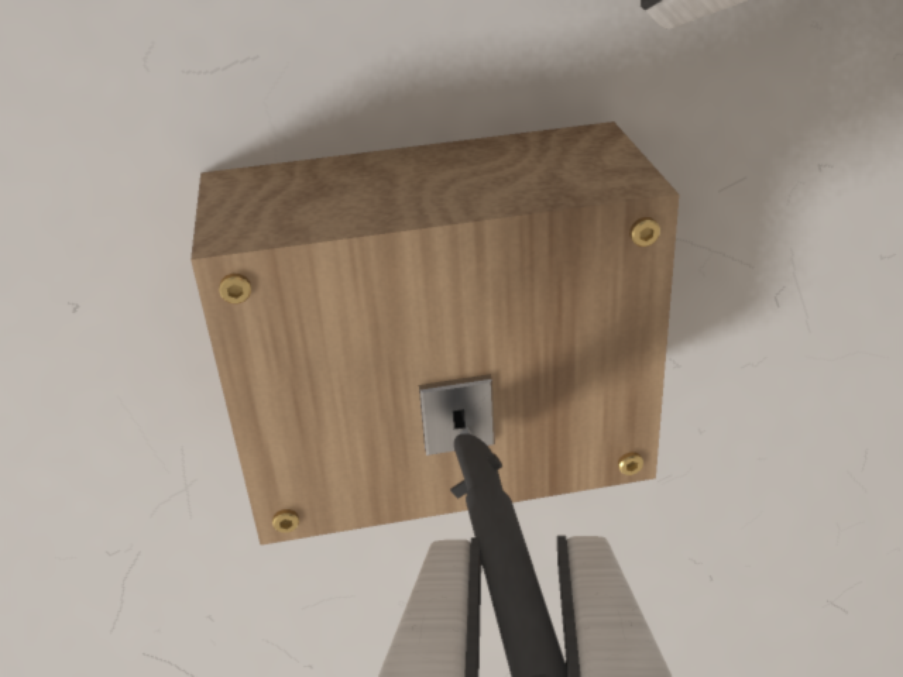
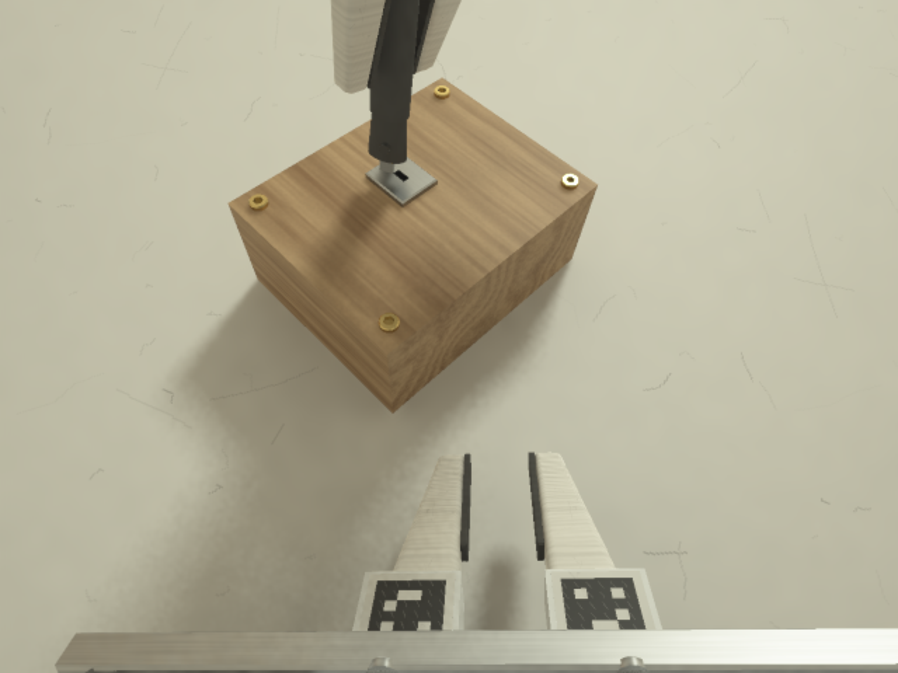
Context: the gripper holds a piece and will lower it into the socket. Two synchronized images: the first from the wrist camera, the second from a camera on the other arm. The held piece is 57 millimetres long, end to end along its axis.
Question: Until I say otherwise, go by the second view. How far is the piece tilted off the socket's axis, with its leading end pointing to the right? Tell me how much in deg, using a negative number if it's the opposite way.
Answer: -4
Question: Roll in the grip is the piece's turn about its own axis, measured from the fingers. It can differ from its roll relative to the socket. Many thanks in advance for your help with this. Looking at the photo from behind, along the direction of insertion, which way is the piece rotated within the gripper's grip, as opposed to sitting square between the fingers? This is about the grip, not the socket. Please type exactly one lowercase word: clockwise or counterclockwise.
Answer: counterclockwise
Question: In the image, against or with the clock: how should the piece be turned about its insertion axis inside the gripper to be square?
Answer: with the clock
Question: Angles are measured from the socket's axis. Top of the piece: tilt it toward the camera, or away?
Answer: Away
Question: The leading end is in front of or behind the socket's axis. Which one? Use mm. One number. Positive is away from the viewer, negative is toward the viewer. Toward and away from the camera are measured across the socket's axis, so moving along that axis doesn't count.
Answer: 2
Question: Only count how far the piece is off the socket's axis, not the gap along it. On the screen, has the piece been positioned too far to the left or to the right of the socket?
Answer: It has been positioned too far to the left.
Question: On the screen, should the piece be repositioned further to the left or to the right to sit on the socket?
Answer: It should be repositioned further to the right.
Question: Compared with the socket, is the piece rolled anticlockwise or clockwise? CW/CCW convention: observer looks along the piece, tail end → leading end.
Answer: anticlockwise
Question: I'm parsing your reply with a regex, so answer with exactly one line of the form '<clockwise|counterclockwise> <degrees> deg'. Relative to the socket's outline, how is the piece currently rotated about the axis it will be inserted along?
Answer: counterclockwise 31 deg
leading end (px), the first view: [469, 436]
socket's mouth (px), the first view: [459, 419]
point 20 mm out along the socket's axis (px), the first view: [482, 498]
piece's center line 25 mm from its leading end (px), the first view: [496, 528]
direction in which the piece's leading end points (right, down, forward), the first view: [-0.15, -0.46, 0.87]
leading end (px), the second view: [386, 169]
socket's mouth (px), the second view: [401, 175]
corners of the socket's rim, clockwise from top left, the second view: [392, 173], [398, 169], [409, 178], [403, 182]
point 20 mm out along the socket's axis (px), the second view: [399, 112]
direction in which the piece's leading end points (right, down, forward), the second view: [-0.14, 0.47, 0.87]
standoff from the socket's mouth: 0 mm
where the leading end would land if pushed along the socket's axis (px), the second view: [386, 170]
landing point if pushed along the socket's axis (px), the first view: [469, 435]
